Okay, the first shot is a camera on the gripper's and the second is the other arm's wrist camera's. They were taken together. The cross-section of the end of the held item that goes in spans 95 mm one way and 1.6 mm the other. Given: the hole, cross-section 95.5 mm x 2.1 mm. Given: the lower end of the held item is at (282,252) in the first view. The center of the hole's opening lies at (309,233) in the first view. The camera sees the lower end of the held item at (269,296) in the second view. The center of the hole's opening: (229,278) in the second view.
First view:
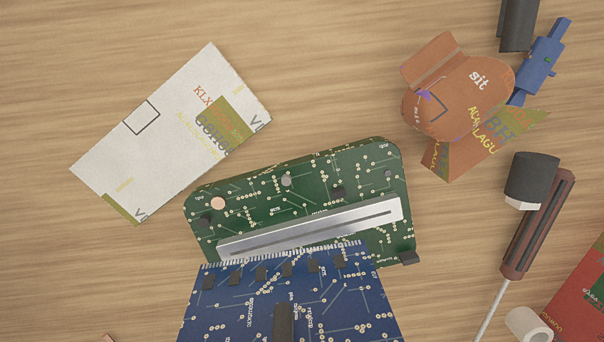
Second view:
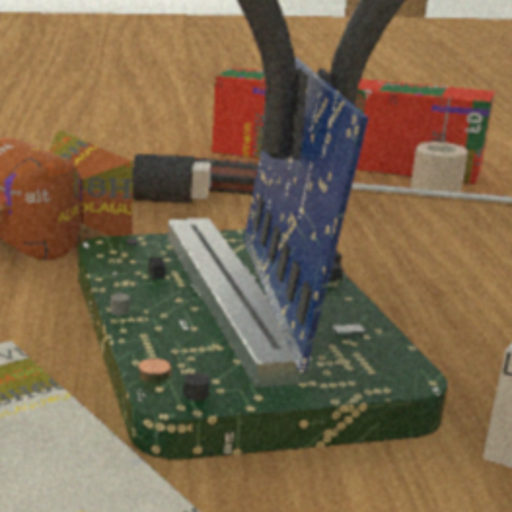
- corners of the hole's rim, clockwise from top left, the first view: (232,252), (387,210), (388,214), (233,255)
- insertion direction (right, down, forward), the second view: [-0.01, 0.88, 0.47]
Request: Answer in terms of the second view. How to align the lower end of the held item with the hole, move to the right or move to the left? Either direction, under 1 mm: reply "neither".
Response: left
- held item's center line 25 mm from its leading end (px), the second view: (288,212)
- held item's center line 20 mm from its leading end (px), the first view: (283,280)
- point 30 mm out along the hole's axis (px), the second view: (235,179)
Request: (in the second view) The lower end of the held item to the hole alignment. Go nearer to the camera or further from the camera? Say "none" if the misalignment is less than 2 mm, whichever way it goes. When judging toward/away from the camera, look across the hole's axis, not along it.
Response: further
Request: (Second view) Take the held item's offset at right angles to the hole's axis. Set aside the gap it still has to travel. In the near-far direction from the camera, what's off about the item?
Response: It's too near the camera.
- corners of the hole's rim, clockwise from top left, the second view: (191,227), (197,226), (279,345), (271,346)
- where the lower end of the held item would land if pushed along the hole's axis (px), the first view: (282,251)
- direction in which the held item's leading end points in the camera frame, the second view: [-0.15, 0.89, 0.44]
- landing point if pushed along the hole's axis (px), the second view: (269,300)
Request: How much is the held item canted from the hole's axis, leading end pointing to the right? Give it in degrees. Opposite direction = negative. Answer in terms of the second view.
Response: -7.4
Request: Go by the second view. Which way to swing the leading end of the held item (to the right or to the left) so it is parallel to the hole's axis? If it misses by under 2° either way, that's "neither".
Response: right
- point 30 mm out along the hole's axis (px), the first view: (312,268)
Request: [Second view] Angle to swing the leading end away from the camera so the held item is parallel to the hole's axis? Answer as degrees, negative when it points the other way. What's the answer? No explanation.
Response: +2.5
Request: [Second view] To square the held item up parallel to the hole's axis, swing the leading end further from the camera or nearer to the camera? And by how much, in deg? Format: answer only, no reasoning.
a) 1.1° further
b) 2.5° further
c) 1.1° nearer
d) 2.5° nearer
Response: b
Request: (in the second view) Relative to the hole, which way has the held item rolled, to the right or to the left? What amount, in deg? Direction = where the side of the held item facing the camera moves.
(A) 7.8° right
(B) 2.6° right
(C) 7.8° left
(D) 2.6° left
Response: C
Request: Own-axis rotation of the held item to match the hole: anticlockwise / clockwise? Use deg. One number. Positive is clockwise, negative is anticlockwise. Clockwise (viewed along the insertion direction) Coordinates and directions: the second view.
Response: -7.8
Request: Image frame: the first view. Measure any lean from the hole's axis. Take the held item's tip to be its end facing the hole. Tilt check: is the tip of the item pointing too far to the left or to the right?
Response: left
